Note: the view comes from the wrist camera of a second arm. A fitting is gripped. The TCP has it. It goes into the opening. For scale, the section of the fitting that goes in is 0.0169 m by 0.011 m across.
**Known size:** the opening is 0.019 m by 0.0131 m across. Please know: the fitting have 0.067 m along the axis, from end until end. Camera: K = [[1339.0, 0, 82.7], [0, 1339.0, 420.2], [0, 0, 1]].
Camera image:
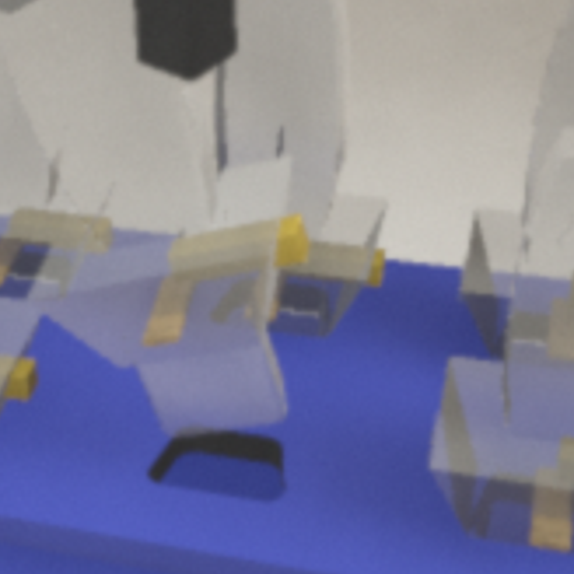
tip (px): (230, 405)
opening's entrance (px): (221, 461)
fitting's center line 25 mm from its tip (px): (169, 248)
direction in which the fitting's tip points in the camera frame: [0.36, 0.76, 0.55]
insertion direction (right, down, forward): [0.07, 0.75, 0.65]
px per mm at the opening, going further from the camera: 4.9

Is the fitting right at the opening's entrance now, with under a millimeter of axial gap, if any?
no
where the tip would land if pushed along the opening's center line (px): (230, 469)
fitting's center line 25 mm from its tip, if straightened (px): (231, 246)

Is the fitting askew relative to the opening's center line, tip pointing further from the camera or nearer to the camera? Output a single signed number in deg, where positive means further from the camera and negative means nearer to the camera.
-4

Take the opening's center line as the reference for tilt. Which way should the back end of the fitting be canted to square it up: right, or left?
It should be canted right.

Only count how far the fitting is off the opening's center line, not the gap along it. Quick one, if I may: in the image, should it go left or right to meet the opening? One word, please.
left

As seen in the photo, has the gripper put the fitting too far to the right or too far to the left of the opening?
It has put it too far to the right.

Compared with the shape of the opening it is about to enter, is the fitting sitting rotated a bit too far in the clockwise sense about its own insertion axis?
No
